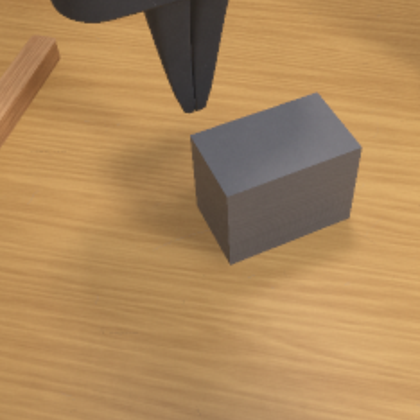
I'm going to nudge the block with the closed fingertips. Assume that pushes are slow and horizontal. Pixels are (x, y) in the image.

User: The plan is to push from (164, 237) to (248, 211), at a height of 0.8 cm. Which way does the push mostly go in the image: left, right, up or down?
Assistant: right

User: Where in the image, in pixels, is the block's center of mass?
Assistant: (273, 178)

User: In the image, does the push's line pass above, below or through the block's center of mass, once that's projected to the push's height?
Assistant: Through it

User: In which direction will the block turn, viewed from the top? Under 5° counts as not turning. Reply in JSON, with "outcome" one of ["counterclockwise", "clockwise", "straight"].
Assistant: {"outcome": "straight"}
